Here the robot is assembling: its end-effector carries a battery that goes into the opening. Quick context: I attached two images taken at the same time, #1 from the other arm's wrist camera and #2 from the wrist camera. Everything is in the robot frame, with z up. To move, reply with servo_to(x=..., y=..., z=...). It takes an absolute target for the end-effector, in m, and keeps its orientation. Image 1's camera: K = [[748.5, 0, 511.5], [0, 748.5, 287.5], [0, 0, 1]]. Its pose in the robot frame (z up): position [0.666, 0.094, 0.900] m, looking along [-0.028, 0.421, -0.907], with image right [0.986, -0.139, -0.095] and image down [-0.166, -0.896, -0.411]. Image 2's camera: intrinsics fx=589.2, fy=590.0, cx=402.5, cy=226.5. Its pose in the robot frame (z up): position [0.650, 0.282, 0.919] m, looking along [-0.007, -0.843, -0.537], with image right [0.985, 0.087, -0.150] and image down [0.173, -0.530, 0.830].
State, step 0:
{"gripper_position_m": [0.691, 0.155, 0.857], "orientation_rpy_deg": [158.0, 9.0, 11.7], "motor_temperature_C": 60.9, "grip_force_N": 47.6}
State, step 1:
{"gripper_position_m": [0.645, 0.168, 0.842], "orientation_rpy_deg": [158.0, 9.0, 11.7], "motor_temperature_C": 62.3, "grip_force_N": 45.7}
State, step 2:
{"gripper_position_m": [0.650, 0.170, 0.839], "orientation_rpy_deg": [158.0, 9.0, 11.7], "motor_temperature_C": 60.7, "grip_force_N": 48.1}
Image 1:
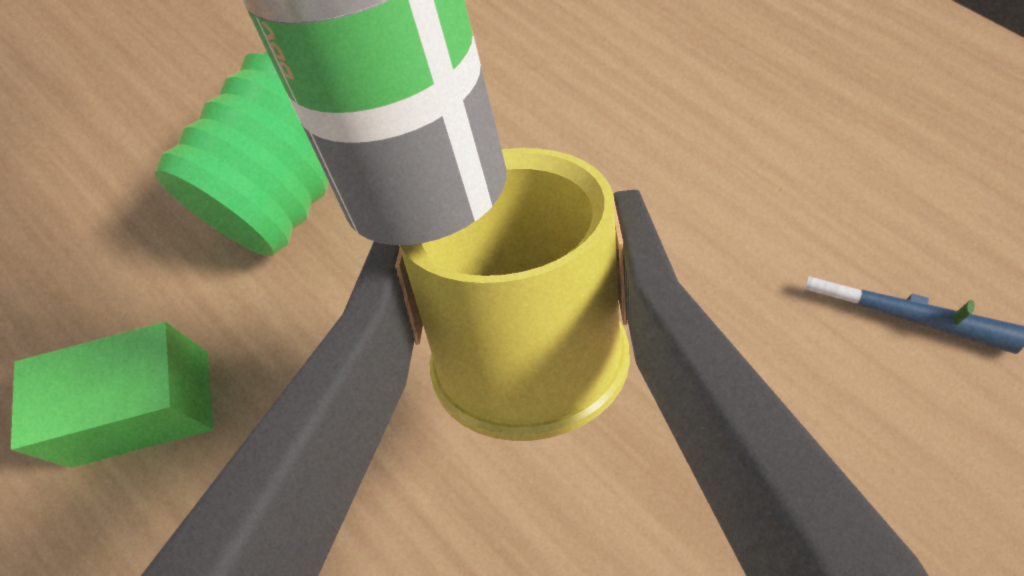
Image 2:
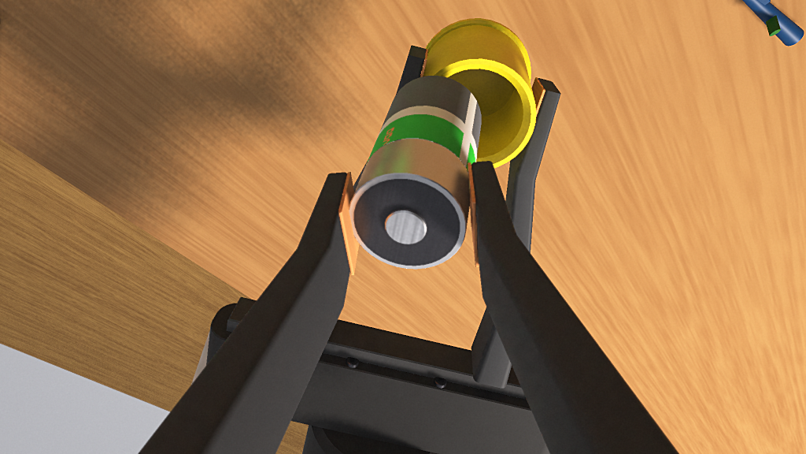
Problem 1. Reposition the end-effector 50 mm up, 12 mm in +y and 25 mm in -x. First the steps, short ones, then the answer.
Now at [0.650, 0.170, 0.839]
Move by [-0.025, 0.012, 0.050]
x: 0.650 - 0.025 = 0.625
y: 0.170 + 0.012 = 0.182
z: 0.839 + 0.050 = 0.889
Answer: servo_to(x=0.625, y=0.182, z=0.889)
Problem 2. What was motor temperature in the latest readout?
60.7 C
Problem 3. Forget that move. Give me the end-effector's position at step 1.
[0.645, 0.168, 0.842]
